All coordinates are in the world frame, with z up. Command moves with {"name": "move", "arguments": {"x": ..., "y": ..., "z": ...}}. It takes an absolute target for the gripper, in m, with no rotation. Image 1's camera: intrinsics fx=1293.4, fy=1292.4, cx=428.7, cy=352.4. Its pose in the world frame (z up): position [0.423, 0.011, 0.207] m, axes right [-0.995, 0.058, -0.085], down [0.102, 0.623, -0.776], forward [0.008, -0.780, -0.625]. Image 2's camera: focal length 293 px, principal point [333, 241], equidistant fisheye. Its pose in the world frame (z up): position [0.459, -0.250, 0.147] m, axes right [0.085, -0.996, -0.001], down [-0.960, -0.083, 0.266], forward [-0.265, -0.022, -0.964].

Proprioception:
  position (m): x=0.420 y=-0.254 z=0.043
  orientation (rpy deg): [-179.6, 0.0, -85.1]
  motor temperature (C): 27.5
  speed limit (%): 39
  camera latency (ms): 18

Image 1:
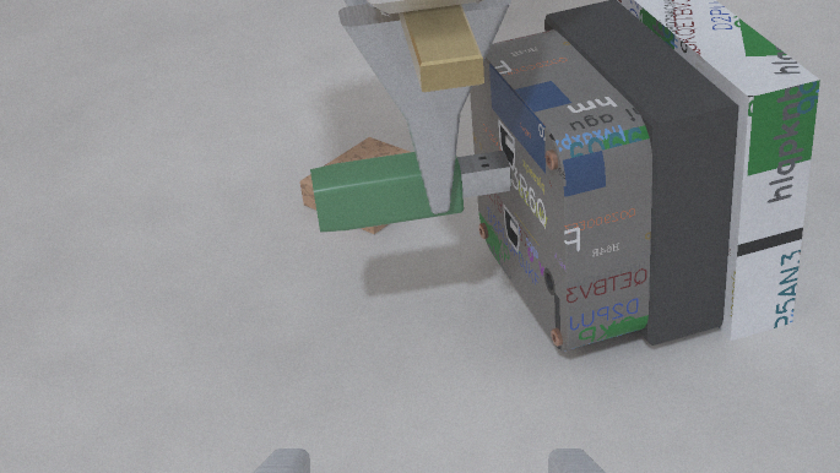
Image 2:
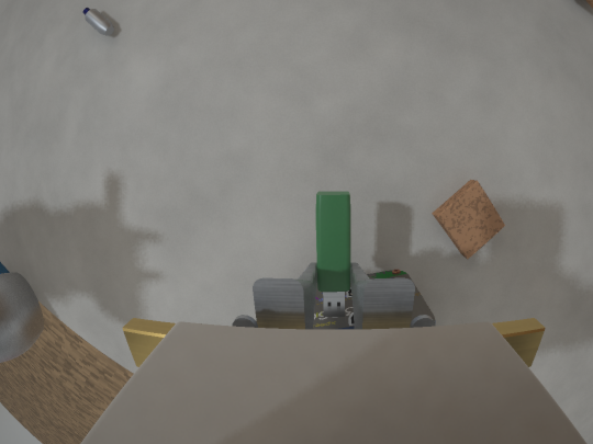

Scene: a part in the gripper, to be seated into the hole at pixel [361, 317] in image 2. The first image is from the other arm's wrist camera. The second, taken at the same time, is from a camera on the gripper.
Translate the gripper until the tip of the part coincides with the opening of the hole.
{"name": "move", "arguments": {"x": 0.419, "y": -0.265, "z": 0.043}}

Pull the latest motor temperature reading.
27.5 C
